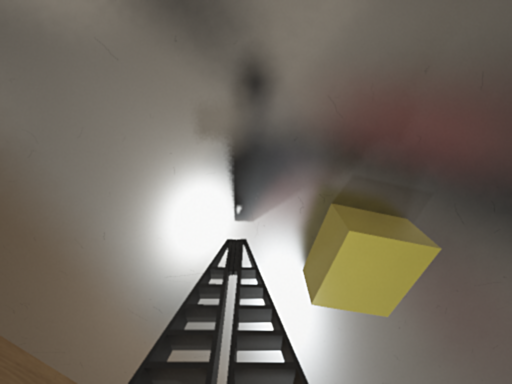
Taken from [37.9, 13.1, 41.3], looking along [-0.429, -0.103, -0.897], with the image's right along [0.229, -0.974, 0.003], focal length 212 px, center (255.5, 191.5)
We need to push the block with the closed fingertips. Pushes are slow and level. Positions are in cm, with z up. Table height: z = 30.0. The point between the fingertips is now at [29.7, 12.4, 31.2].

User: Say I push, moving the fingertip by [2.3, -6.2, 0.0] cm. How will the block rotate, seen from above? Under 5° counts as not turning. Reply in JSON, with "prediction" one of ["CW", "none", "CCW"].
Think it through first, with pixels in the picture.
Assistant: The push goes from [236, 241] to [348, 230].
In the picture, it goes mostly right.
The center of mass is at [360, 261].
The push's line passes above the center of mass.
Pushing right, above the center of mass, turns it clockwise.
Answer: {"prediction": "CW"}

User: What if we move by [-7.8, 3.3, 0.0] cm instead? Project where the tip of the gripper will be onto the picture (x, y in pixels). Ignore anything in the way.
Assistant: [172, 314]
